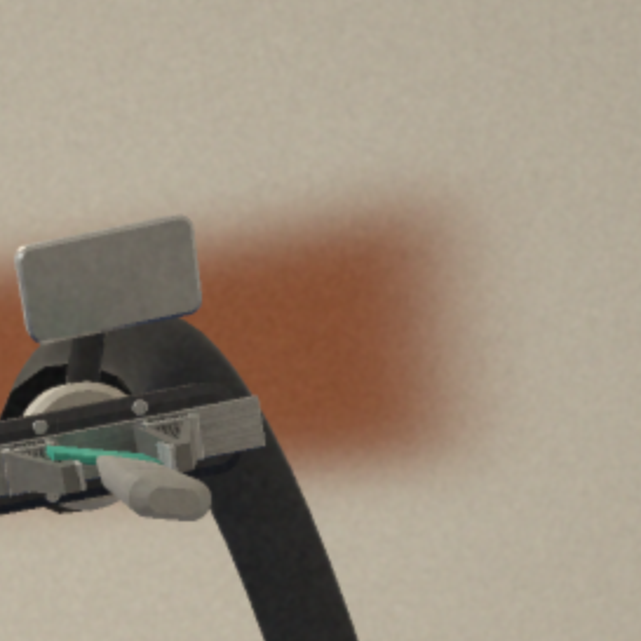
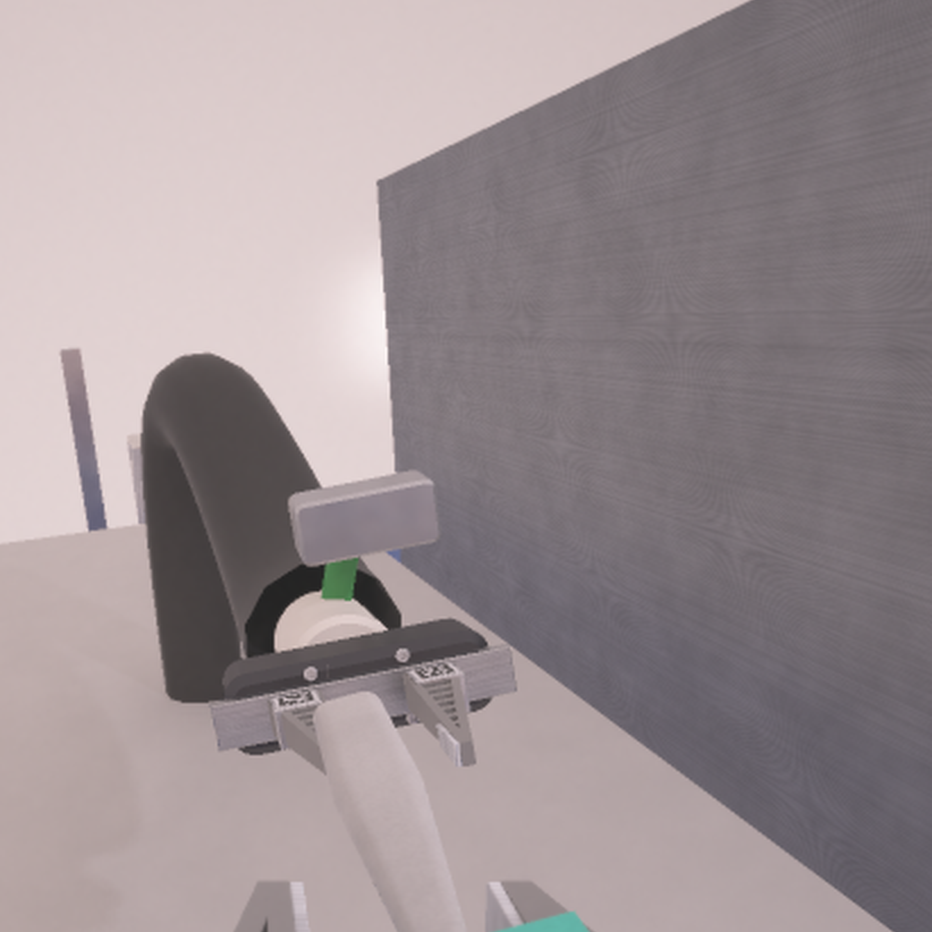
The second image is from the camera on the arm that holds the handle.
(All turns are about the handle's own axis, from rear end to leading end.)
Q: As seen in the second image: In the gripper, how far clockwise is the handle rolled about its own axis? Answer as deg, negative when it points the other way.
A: -16
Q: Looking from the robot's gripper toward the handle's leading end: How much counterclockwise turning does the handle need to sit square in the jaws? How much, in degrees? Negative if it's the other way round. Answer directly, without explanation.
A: -16
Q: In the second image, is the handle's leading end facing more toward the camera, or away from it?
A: Away
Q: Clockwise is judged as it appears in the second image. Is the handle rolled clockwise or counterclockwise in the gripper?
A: Counterclockwise
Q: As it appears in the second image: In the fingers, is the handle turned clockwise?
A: No
